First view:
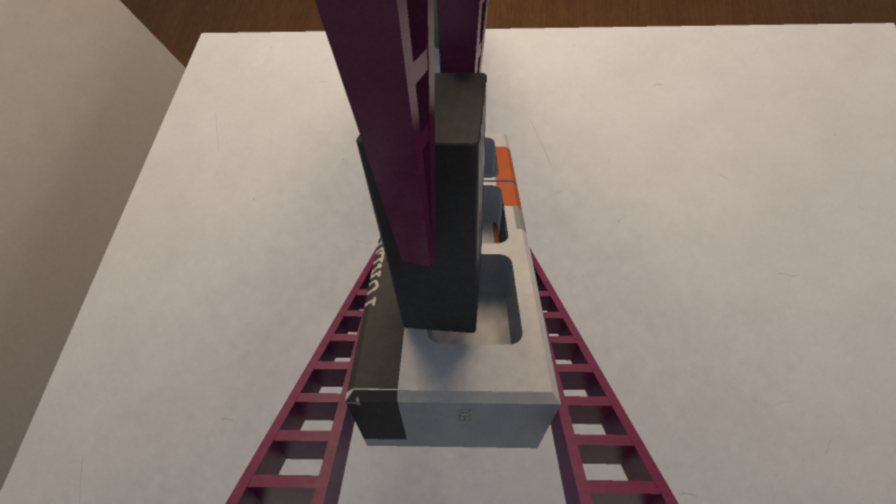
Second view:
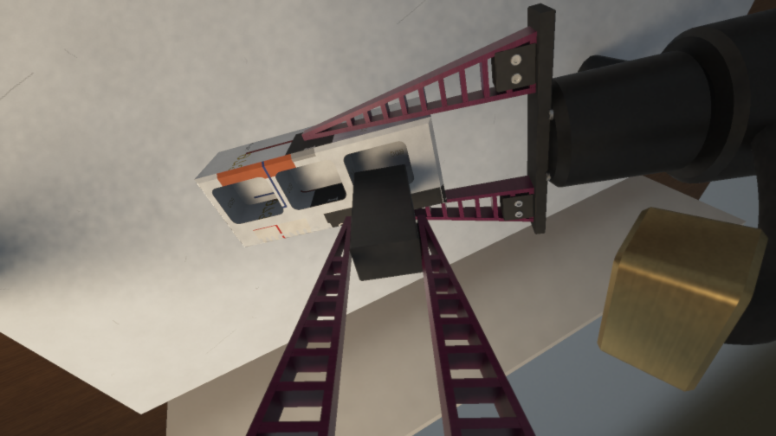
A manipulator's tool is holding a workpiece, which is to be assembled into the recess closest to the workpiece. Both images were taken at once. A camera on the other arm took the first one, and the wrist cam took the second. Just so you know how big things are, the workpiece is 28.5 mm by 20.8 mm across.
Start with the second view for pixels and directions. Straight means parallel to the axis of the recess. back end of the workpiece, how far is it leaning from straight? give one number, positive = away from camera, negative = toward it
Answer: +2°
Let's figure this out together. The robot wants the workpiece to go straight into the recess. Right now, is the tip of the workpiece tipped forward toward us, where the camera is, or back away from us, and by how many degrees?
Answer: Forward toward us, 2 degrees.
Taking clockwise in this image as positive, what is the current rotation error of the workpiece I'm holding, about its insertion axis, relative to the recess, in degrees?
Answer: +6°
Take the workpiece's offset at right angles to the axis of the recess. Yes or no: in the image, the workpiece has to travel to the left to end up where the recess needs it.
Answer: Yes
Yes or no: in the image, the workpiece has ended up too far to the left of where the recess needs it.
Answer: No
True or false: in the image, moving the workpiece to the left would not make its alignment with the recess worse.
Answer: True
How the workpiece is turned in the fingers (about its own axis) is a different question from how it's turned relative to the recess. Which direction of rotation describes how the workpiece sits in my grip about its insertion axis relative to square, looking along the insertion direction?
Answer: Counterclockwise
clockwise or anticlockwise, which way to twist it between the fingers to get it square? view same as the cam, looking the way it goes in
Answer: clockwise
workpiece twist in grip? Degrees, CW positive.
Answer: -9°
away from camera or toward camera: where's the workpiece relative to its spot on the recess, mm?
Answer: away from camera, 9 mm
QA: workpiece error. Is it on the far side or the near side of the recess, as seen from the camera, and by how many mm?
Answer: Far side, 9 mm
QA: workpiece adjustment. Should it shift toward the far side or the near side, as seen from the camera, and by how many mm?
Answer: Near side, 9 mm
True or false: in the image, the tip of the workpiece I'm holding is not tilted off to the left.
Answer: False
